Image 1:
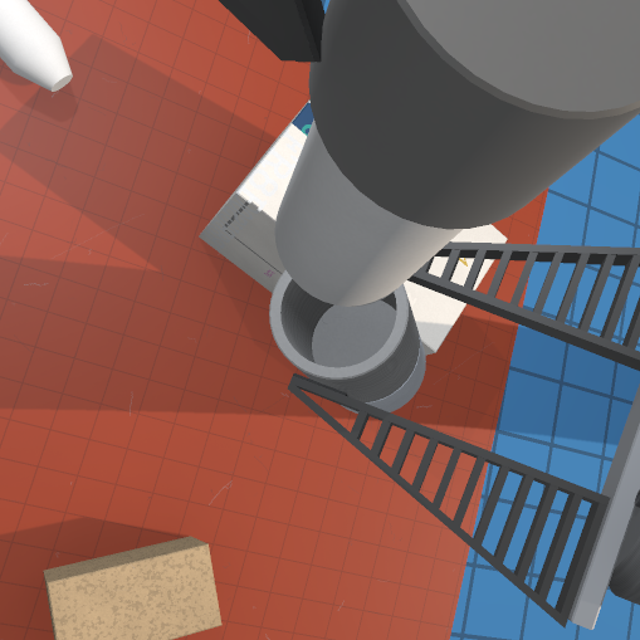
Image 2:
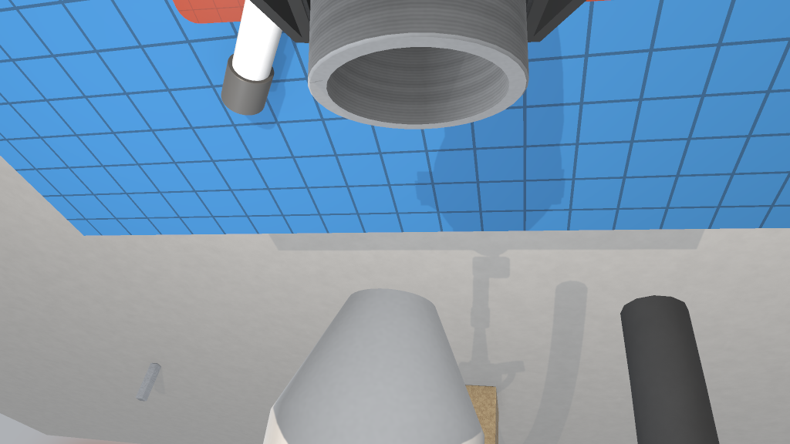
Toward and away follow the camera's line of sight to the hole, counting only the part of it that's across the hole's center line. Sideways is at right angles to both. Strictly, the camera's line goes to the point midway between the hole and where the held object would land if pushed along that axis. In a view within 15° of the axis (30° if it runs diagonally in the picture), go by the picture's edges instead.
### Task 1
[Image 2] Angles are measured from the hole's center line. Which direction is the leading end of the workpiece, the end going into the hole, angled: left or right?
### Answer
right
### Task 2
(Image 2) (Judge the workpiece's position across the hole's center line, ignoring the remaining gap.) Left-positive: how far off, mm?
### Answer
3.9 mm
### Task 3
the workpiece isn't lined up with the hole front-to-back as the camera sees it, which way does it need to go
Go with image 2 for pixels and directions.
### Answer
back, away from the camera
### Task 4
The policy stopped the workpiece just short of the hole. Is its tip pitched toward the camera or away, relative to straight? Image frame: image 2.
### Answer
Its tip is pitched away from the camera.
